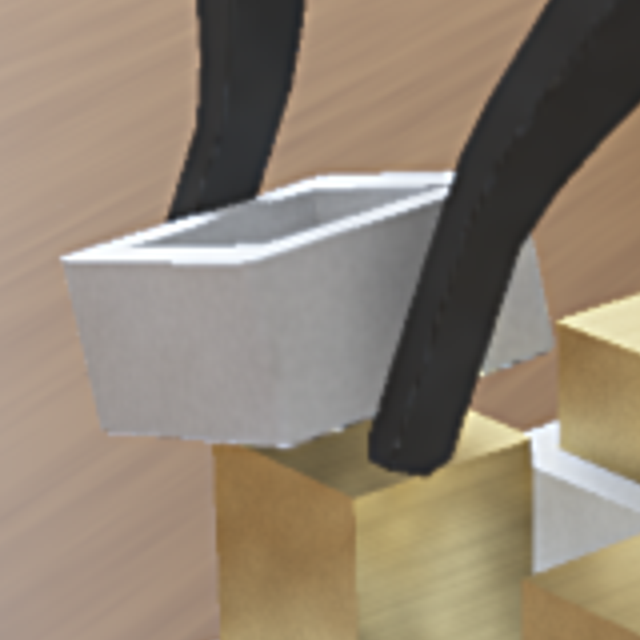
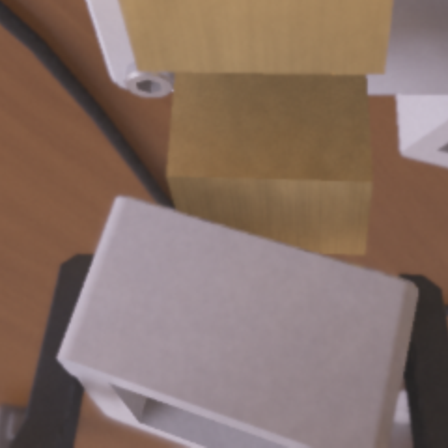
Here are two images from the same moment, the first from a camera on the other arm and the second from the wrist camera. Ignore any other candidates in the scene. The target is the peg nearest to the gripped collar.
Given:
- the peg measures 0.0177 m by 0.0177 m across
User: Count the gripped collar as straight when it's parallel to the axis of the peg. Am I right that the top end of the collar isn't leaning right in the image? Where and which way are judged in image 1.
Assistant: Yes

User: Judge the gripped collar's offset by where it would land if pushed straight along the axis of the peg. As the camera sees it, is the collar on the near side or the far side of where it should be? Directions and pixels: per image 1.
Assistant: the near side

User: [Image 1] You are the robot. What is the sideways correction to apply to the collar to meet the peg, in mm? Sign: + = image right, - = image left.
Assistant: +3.4 mm

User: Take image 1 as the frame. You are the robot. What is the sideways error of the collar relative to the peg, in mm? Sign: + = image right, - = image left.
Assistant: -3.4 mm

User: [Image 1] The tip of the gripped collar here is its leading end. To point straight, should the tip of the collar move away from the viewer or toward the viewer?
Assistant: away
